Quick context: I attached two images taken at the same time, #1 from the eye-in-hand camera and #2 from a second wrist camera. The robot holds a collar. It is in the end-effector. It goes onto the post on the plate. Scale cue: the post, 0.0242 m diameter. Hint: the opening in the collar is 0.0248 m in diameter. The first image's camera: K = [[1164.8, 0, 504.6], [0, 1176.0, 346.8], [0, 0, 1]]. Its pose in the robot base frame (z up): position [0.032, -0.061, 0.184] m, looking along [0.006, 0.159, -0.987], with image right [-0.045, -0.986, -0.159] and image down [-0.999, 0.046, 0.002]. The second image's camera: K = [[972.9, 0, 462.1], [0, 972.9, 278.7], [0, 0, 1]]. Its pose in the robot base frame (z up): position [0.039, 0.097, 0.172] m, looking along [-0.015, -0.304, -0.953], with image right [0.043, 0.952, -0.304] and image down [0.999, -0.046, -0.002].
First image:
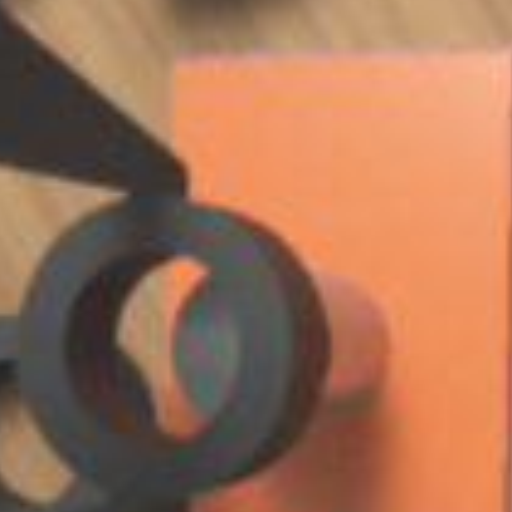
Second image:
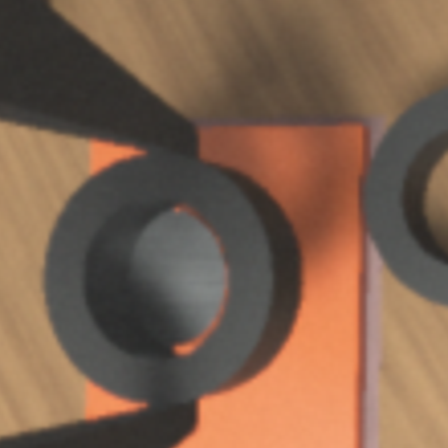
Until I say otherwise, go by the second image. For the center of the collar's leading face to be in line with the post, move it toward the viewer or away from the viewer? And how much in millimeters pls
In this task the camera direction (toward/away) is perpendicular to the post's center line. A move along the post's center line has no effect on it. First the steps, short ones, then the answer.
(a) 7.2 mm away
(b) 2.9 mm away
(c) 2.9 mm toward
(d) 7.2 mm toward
The second image: leading end at [194, 279], post at [160, 278]
The first image: leading end at [197, 347], post at [249, 347]
Let g be the gap along the axis, d the offset away from the second image's camera, and s the offset downward in the second image
s ≈ 0.0 mm
In the second image it looks -5.5 mm out along the axis: 0.51 g + 0.86 d = -5.5
In the first image it looks 7.0 mm out along the axis: 0.44 g - 0.9 d = 7.0
Solving: g = 1.3 mm, d = -7.2 mm
Final answer: a
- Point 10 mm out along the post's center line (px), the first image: [214, 347]
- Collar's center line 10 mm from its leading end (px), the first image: [159, 347]
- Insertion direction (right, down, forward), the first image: [0.23, 0.00, 0.97]
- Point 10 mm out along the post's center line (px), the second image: [126, 278]
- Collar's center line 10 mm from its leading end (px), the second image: [162, 279]
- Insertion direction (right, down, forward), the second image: [0.23, 0.00, 0.97]
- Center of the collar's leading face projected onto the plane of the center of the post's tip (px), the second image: [198, 279]
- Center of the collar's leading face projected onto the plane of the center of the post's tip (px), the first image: [201, 347]
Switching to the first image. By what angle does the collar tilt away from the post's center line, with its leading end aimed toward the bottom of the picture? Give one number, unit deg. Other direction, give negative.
0
